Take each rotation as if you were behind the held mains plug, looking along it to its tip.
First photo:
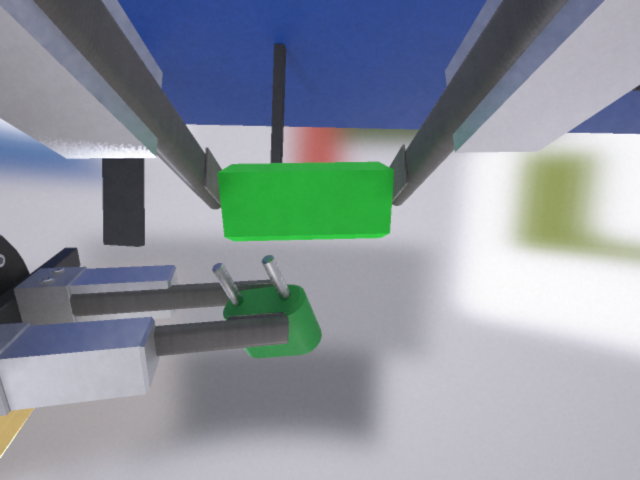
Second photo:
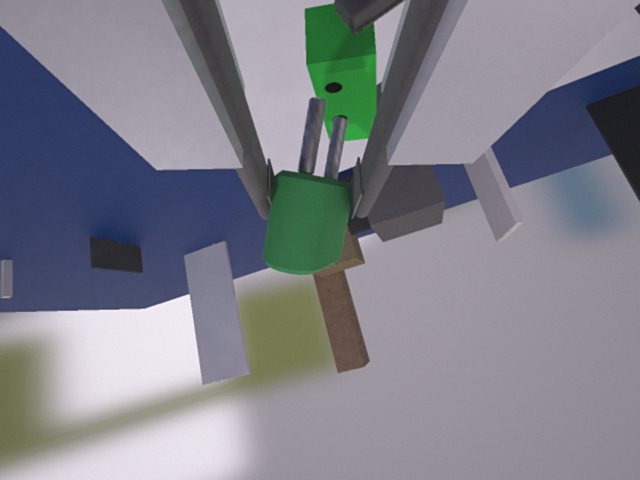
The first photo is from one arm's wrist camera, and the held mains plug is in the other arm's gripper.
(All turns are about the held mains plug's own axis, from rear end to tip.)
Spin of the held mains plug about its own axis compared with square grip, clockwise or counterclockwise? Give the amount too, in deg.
counterclockwise, 23°
